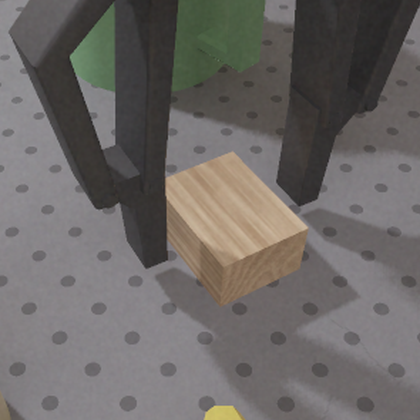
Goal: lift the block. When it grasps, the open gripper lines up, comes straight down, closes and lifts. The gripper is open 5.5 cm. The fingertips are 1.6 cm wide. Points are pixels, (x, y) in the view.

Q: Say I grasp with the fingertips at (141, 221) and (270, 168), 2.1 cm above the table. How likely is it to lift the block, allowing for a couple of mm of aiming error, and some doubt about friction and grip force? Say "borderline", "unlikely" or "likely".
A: borderline
